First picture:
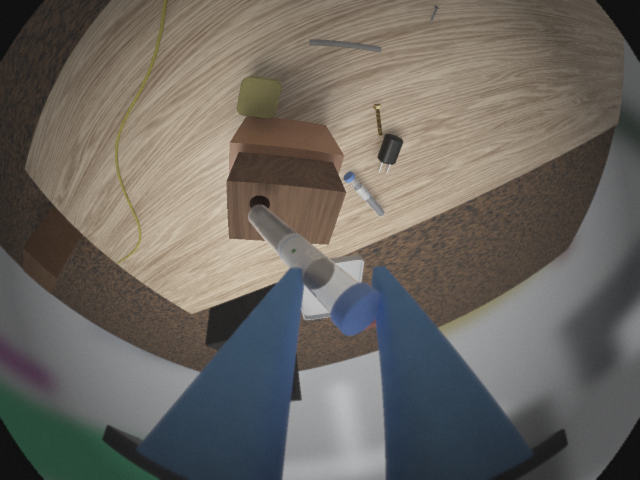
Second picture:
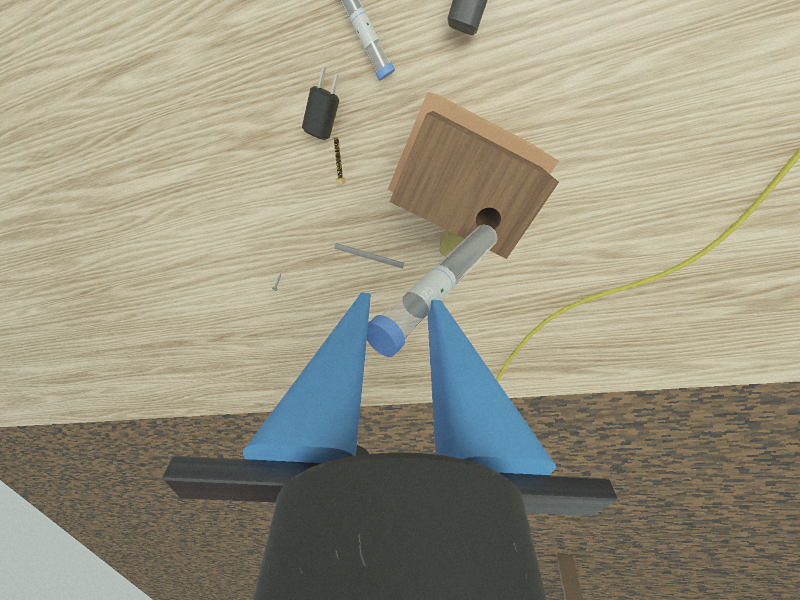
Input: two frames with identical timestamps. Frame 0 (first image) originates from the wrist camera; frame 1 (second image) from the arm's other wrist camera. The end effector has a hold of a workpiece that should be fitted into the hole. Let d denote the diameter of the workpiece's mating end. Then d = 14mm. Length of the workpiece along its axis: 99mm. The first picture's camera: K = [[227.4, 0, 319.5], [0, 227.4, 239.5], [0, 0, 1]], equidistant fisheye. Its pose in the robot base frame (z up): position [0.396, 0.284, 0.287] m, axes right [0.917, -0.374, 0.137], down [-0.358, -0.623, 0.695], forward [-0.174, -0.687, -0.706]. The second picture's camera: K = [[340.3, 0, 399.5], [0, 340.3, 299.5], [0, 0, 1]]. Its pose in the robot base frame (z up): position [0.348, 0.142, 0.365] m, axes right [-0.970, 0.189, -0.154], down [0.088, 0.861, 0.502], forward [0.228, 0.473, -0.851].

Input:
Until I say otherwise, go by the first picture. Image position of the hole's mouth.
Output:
[259, 204]
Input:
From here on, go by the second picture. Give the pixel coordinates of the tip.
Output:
[486, 235]
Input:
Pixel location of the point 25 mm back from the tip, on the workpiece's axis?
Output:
[466, 255]
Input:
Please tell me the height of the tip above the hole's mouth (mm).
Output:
18
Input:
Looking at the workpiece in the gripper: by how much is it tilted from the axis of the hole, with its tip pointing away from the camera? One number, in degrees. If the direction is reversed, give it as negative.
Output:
-1
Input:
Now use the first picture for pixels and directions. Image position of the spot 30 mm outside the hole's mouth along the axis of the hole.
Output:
[256, 232]
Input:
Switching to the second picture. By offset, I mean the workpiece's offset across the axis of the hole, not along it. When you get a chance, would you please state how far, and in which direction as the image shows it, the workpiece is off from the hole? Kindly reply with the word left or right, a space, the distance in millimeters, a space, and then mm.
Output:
left 3 mm
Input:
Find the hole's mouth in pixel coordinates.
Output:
[488, 219]
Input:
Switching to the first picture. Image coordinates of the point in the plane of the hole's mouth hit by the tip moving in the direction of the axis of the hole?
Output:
[259, 199]
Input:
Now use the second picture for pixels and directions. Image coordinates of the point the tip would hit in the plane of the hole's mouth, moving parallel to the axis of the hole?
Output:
[484, 225]
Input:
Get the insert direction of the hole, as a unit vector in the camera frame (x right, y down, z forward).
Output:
[0.15, -0.50, 0.85]
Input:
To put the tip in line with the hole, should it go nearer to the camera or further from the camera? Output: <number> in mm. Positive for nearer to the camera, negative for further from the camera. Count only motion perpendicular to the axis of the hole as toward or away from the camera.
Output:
3
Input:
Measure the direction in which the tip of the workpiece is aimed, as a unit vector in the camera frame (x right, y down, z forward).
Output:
[0.59, -0.54, 0.61]
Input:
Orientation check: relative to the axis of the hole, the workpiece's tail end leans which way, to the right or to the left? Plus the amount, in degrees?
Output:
29° left
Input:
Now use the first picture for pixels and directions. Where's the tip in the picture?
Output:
[258, 214]
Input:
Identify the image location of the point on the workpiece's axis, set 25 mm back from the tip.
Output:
[272, 228]
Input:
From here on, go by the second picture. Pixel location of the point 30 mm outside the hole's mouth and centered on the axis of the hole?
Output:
[491, 236]
